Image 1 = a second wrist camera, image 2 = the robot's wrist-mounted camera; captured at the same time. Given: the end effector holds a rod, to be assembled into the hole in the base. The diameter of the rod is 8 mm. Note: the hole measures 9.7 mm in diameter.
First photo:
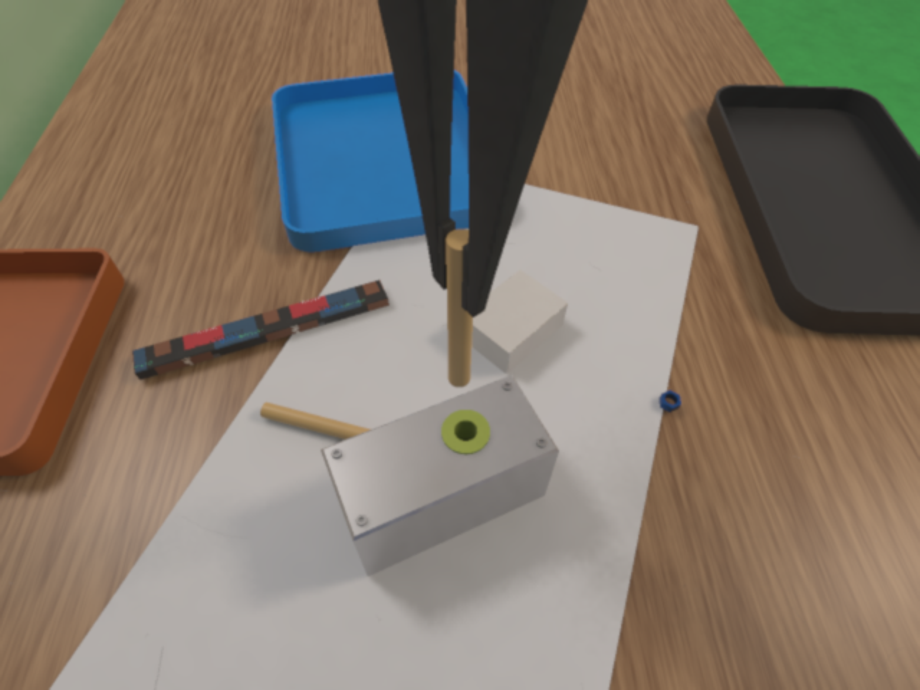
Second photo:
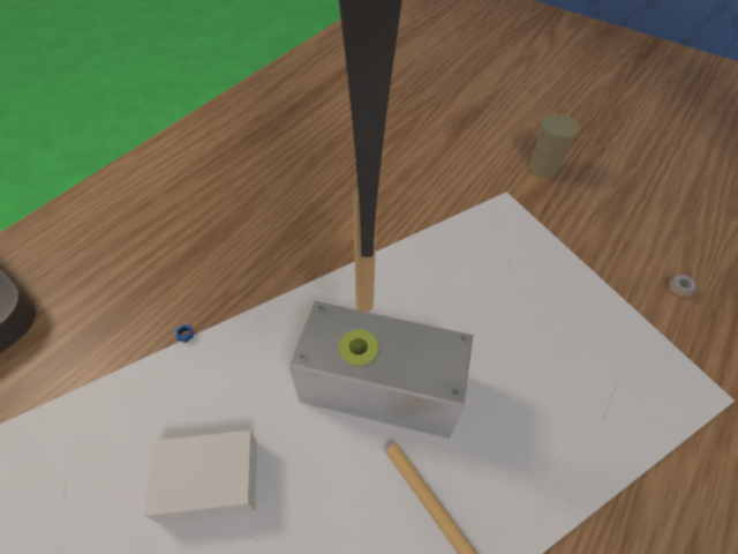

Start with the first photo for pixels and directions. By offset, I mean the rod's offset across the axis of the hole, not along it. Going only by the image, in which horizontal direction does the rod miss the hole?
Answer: Leftward
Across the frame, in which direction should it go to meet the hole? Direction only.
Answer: right
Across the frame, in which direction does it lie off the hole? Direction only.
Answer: left
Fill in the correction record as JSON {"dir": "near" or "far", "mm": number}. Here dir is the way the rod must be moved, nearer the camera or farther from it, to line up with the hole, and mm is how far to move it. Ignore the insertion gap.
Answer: {"dir": "far", "mm": 1.1}
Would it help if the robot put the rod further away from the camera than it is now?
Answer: Yes
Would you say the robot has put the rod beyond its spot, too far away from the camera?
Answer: No
